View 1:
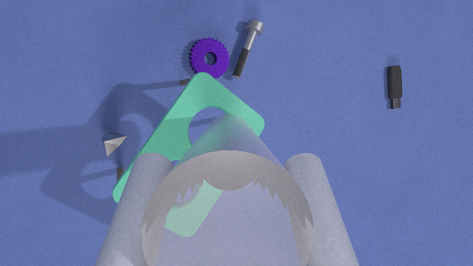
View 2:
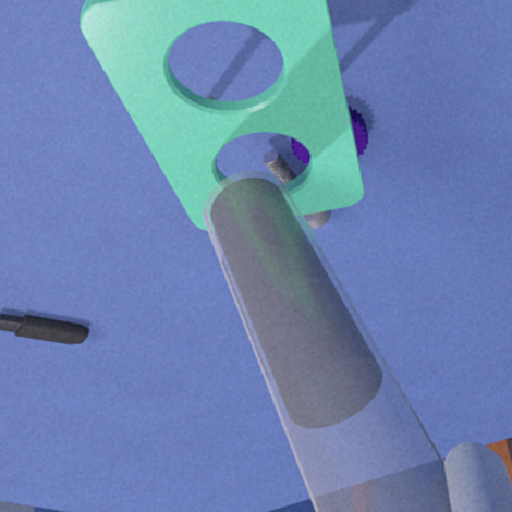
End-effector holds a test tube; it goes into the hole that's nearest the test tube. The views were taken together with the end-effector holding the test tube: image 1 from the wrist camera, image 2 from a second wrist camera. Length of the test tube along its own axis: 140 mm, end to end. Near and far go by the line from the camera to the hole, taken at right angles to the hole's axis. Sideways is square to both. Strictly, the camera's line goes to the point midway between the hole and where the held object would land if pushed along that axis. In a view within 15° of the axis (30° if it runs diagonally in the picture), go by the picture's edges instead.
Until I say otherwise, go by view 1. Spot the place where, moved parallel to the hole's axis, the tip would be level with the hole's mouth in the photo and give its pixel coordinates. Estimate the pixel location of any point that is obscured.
(223, 133)

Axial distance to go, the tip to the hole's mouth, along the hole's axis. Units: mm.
11.7 mm

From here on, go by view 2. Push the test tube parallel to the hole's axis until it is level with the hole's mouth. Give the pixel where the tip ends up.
(245, 178)

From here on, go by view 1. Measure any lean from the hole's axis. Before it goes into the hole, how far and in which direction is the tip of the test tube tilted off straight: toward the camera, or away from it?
20° away from the camera

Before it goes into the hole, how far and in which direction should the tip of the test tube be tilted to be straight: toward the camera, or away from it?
20° toward the camera

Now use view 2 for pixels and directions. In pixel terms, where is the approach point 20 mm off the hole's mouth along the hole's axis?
(267, 216)

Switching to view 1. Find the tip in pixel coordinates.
(229, 135)

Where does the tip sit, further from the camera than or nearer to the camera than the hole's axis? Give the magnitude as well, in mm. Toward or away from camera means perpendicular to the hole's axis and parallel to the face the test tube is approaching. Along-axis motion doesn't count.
further, 7.7 mm

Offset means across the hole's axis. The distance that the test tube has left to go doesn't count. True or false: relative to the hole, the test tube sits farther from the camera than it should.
True

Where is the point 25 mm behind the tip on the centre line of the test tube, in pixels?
(229, 140)

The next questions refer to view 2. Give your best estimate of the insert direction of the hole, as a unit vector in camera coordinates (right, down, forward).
[-0.16, -0.79, 0.60]

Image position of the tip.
(246, 205)

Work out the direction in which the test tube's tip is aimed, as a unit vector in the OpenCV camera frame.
[-0.42, -0.57, 0.71]

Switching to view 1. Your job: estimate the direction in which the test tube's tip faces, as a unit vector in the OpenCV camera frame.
[-0.04, -0.09, 1.00]

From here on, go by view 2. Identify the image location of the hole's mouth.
(264, 168)

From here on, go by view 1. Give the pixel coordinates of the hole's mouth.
(212, 131)

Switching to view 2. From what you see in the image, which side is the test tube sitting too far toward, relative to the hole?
The left

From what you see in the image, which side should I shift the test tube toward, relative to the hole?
The right
